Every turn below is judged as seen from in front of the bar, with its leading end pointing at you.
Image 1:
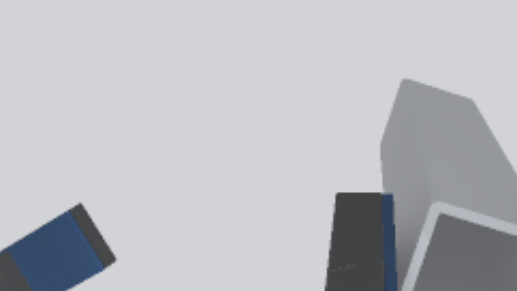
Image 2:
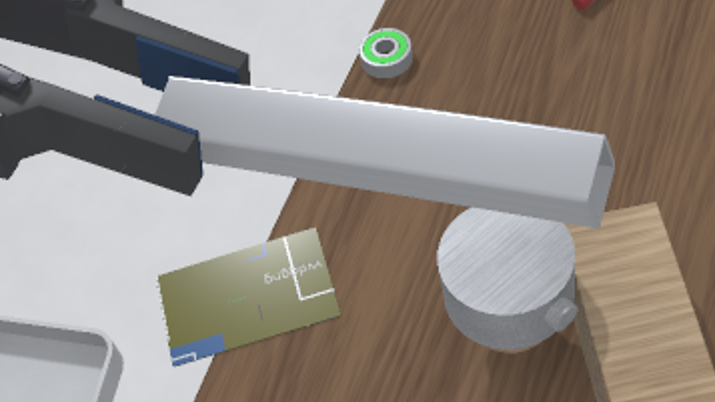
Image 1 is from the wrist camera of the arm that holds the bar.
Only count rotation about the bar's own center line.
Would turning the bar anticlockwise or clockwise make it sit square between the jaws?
Clockwise

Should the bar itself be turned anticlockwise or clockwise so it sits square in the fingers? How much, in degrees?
18° clockwise
